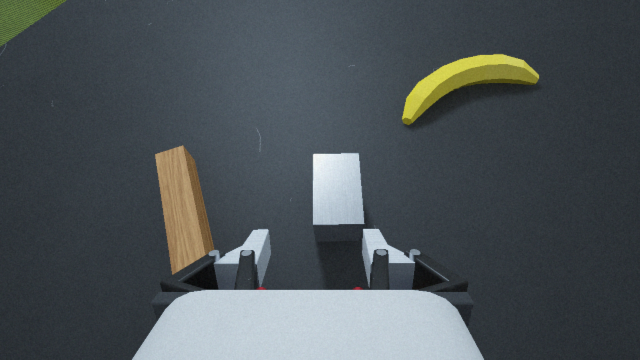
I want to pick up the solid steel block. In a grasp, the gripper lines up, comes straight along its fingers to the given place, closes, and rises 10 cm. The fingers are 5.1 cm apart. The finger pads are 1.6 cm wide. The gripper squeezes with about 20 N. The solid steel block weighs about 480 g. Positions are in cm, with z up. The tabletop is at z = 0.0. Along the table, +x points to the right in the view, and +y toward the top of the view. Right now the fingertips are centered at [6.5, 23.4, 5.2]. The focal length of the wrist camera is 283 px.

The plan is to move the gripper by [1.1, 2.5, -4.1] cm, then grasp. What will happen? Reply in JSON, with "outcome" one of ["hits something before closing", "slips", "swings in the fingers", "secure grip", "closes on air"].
{"outcome": "secure grip"}

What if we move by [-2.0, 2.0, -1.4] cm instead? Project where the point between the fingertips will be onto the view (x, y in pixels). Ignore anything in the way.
[285, 217]

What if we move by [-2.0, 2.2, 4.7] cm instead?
[266, 163]

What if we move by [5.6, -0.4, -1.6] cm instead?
[411, 255]
